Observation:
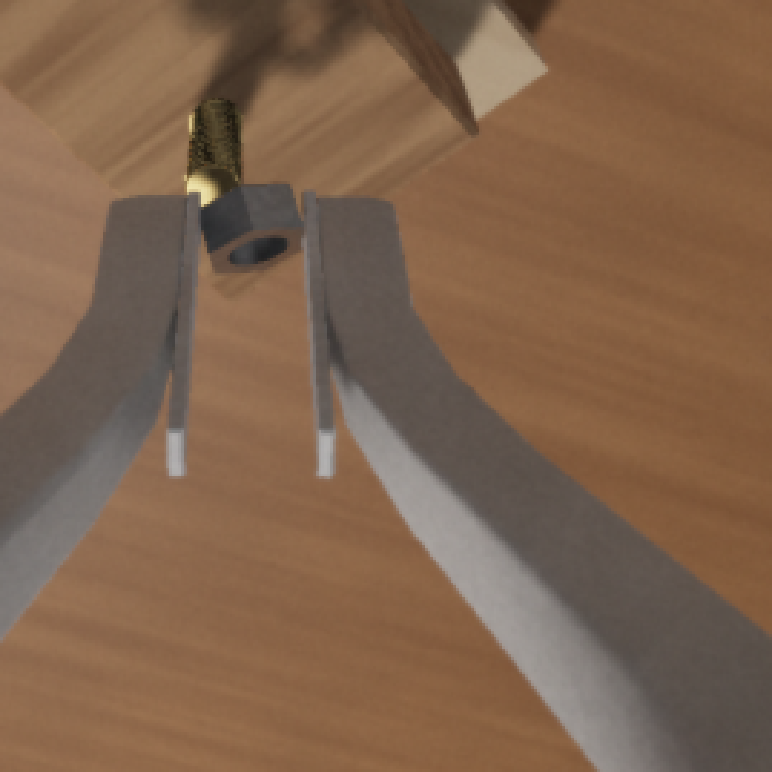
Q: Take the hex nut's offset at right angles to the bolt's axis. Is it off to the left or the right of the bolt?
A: right
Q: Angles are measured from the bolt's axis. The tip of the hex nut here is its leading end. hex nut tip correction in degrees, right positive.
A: 16
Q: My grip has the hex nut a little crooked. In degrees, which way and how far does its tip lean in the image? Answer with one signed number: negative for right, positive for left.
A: 16°
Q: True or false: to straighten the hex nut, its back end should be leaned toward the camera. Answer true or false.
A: true
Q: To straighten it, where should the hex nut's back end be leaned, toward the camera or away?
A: It should be leaned toward the camera.
